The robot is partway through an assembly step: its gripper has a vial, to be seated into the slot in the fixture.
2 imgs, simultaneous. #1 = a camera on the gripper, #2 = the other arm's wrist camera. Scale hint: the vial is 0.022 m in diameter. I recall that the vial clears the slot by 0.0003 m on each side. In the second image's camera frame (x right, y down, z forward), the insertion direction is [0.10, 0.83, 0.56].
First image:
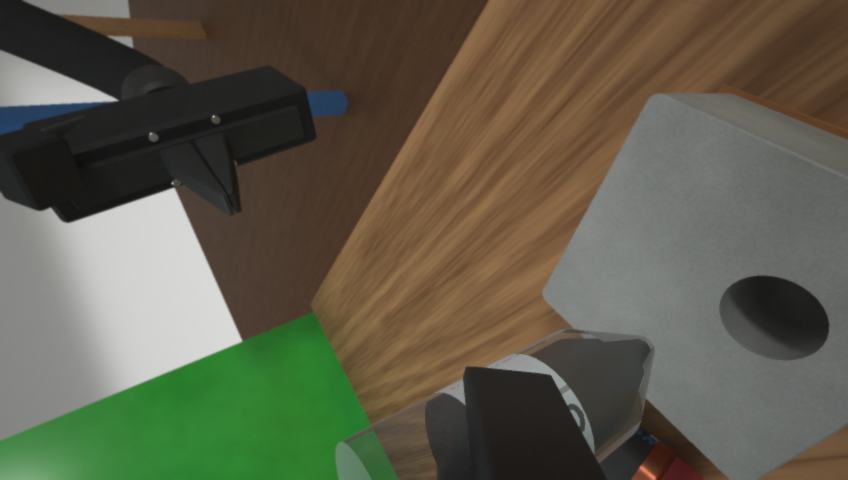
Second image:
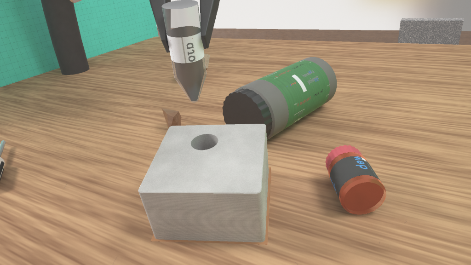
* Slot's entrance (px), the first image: (769, 317)
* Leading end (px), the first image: (642, 347)
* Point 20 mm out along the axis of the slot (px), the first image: (738, 343)
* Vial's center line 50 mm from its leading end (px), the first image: (464, 462)
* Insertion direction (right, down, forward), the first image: [0.82, -0.19, 0.54]
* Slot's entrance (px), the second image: (204, 141)
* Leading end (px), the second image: (194, 100)
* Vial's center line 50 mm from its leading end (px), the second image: (184, 31)
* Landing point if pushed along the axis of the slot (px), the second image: (203, 149)
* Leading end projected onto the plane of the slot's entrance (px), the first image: (726, 294)

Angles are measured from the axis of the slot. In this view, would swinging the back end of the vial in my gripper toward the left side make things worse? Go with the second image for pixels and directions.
No

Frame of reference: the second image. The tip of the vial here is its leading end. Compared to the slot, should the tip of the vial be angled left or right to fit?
Right.

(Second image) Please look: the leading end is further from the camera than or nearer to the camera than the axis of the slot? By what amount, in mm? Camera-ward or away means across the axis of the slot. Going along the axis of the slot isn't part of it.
Nearer, 11 mm

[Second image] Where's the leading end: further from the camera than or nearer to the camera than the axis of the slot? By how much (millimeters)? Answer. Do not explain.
Nearer, 11 mm

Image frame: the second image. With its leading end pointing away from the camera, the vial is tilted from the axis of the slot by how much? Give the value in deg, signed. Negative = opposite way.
+1
